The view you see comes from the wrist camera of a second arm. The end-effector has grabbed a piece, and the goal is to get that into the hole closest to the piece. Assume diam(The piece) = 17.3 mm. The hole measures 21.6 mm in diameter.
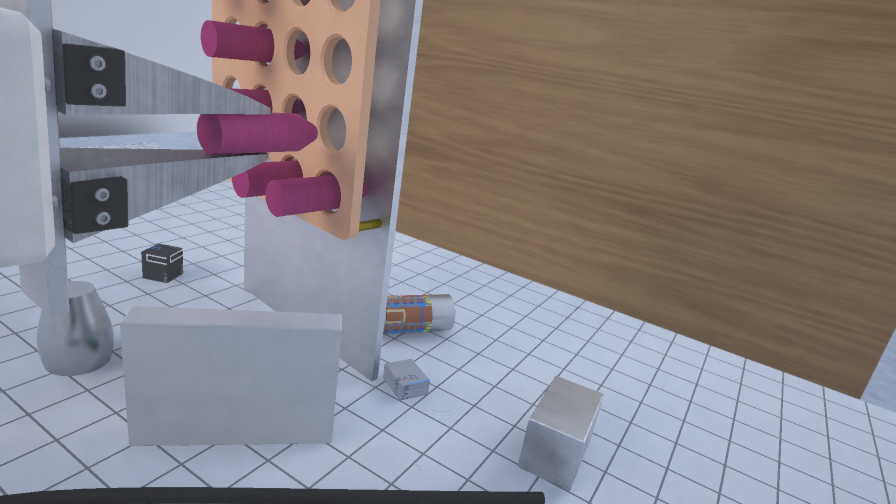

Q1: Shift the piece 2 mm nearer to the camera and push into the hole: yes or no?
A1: No. Swing the piece's back end 7° further from the camera, pivoting on its tip. Then make that move, and slide it straight in.

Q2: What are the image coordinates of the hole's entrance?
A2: [330, 129]

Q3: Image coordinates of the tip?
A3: [312, 132]

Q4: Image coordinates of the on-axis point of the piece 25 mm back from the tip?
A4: [268, 132]

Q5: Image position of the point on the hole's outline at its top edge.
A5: [329, 107]

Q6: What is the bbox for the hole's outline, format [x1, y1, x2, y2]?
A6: [317, 107, 344, 151]

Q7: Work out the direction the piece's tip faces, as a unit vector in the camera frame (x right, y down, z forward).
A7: [0.57, -0.18, 0.81]

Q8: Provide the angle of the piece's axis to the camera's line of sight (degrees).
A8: 48

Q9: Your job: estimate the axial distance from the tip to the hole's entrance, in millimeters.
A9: 10

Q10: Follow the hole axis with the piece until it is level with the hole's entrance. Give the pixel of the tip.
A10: [328, 132]

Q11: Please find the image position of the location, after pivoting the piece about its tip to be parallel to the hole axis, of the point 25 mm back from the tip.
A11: [264, 133]
